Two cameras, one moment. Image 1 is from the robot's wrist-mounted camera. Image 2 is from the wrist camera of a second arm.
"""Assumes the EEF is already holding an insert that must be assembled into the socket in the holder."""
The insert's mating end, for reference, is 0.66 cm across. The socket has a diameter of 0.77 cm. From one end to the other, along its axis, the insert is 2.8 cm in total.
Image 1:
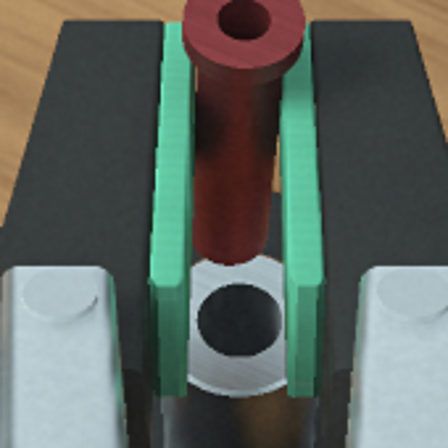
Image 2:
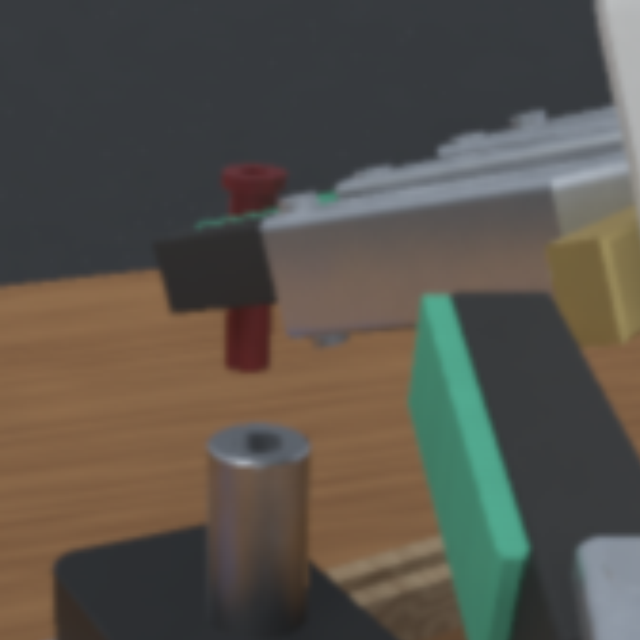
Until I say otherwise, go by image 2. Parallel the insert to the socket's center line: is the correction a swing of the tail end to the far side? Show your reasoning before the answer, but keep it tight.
Tip at (246, 365)
20 mm back along its center line: (252, 229)
If it were straight, that would be at (247, 230)
The difference has a component of 1.3 px to the far side
At about 2.1 px/mm, that's 1.3 / 2.1 = 0.6 mm
Its tail end leans asin(0.6 / 20) = 2° that way, so its tip points to the near side
Answer: No
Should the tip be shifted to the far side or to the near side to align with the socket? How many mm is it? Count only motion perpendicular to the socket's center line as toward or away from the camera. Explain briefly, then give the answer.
Image 2: tip at (246, 365), socket at (258, 442)
Image 1: tip at (228, 232), socket at (239, 319)
Let g be the gap along the axis, d the offset away from image 2's camera, and s the offset to the right in image 2
s ≈ -1.8 mm
In image 2 it looks 11.0 mm out along the axis: 0.92 g + 0.4 d = 11.0
In image 1 it looks -0.9 mm across the axis (right is positive): 0.78 d + 0.62 s = -0.9
Solving: g = 11.8 mm, d = 0.3 mm
Answer: Near side, 0.3 mm
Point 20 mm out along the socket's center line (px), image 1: (239, 193)
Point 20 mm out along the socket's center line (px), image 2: (260, 312)
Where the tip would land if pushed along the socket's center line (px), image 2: (246, 441)
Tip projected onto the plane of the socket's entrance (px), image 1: (229, 304)
